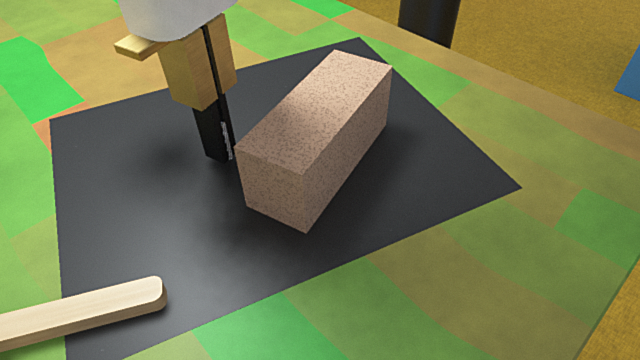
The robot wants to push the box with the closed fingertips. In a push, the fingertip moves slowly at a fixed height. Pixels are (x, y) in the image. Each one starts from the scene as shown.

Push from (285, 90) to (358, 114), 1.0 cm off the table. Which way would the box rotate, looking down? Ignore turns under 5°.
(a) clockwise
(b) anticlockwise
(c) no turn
a

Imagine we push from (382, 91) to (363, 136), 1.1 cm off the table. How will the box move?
It slides, and turns clockwise by about 10° (seen from above).

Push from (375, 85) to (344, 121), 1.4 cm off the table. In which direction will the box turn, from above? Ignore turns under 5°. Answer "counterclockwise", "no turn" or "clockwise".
no turn

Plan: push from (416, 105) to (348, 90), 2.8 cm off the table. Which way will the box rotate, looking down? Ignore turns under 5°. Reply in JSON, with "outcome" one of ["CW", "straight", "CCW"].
{"outcome": "CCW"}

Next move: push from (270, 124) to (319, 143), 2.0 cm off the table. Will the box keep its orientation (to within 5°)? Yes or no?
Yes

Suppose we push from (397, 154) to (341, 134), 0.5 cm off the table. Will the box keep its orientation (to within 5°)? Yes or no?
No

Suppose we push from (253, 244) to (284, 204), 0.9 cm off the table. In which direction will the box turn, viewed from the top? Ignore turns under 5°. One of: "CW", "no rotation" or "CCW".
no rotation

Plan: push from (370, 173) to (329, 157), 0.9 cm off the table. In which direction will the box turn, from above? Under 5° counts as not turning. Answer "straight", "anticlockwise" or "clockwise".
straight

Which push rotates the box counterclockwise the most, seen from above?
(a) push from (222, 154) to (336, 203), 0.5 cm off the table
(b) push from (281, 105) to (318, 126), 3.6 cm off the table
(a)

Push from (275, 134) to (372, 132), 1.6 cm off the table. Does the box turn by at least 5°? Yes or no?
Yes
